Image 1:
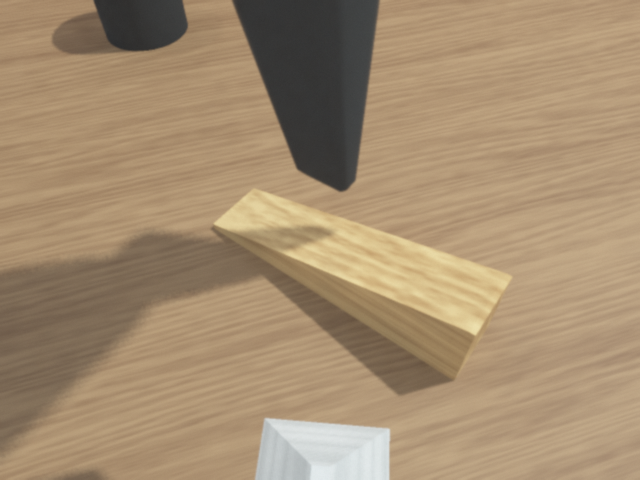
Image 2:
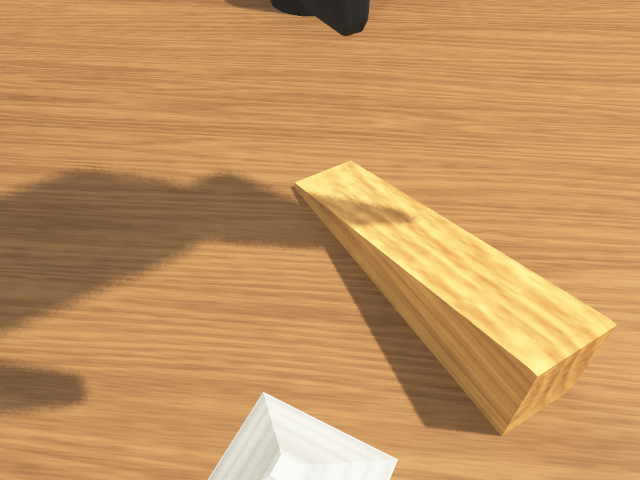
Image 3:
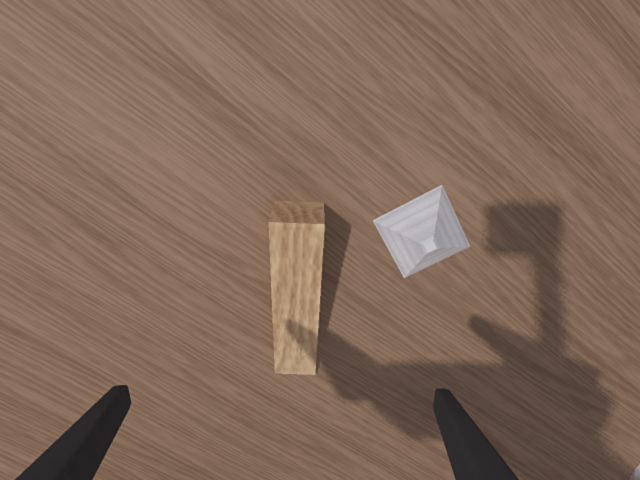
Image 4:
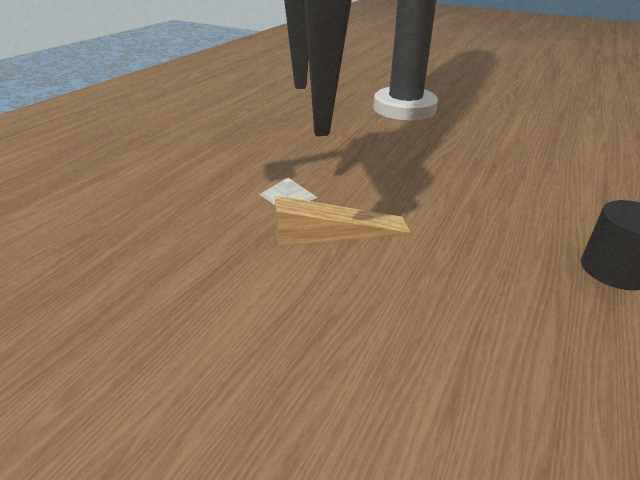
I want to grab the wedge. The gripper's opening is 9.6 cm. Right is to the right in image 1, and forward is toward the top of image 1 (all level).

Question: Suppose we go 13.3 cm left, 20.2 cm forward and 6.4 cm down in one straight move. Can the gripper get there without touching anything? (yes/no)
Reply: yes
